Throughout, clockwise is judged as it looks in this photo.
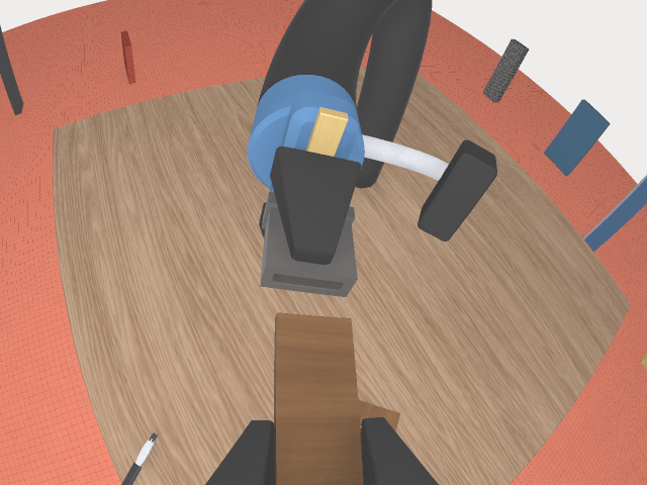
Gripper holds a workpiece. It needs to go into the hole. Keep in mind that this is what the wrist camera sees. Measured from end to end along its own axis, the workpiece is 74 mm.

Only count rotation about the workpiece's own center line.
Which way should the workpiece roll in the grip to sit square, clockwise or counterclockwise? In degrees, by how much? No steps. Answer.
14.7° counterclockwise
